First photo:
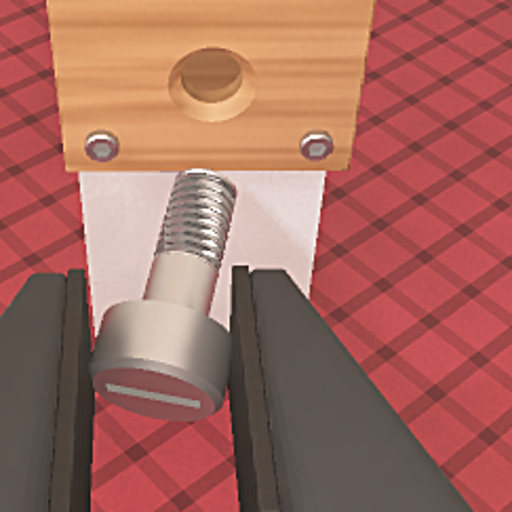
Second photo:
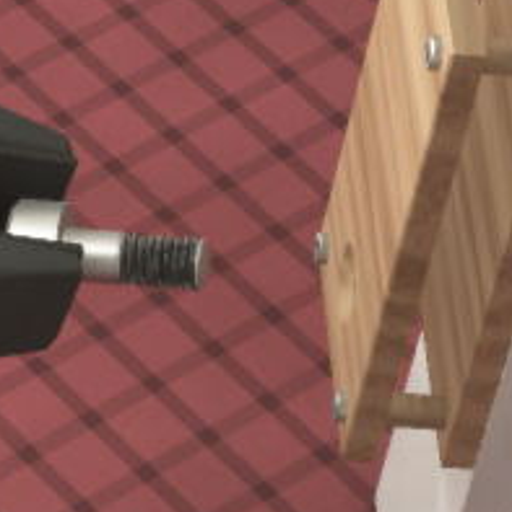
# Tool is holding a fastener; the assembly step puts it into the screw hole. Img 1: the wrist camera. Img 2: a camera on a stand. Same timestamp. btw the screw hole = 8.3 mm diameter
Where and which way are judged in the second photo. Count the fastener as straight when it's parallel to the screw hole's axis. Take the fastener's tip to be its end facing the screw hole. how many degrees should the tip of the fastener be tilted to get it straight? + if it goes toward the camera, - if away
-20°
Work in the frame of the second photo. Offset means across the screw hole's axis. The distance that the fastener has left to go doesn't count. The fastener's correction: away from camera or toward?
Toward the camera.
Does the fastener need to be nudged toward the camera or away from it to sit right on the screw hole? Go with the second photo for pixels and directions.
Toward it
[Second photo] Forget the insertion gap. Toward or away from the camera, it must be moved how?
Toward the camera
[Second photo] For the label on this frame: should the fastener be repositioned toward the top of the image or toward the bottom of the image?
Bottom
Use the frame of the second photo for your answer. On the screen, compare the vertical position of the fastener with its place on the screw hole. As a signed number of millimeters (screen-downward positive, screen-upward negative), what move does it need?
+1 mm
